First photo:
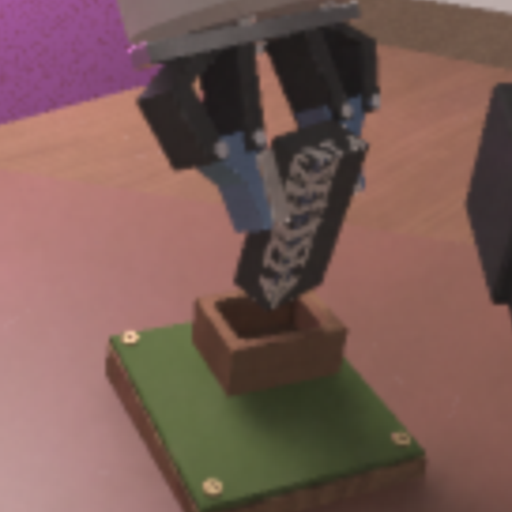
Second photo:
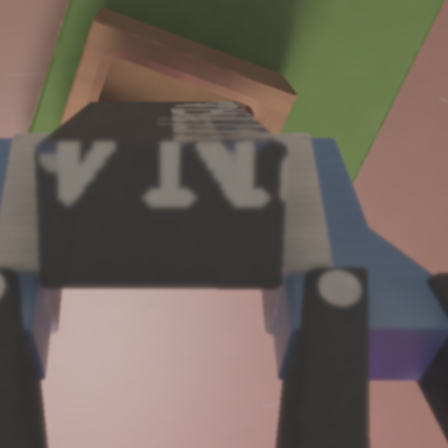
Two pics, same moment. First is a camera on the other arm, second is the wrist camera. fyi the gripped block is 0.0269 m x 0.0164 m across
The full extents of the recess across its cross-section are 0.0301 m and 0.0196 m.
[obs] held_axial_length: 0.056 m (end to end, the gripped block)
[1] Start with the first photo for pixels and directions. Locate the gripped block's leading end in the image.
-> [277, 284]
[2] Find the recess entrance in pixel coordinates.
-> [270, 312]
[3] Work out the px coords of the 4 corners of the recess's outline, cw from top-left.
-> [217, 303], [297, 289], [325, 321], [241, 337]
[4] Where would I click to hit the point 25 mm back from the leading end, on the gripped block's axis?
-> [296, 223]
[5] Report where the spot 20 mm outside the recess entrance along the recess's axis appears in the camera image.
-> [277, 260]
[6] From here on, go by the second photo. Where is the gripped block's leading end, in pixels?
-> [162, 146]
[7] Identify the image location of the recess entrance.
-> [169, 131]
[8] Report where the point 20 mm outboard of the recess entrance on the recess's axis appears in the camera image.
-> [170, 164]
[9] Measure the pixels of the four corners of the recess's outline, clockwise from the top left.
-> [112, 57], [259, 111], [221, 199], [80, 150]
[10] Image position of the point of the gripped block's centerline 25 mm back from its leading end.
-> [162, 169]
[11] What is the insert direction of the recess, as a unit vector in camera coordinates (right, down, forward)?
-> [0.00, -0.38, 0.92]
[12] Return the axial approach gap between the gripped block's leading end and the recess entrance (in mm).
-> 10.4
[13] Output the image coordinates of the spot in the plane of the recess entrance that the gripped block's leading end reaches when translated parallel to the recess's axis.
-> [162, 130]
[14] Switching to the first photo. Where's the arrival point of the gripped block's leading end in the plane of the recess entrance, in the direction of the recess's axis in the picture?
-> [273, 311]
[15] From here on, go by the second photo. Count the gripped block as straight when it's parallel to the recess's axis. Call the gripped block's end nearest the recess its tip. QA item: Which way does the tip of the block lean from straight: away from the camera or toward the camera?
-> The tip leans 9° away from the camera.
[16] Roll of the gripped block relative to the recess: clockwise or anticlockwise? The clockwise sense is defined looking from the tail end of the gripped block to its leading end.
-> anticlockwise
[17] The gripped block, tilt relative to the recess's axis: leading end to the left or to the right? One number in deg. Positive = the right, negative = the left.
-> 0
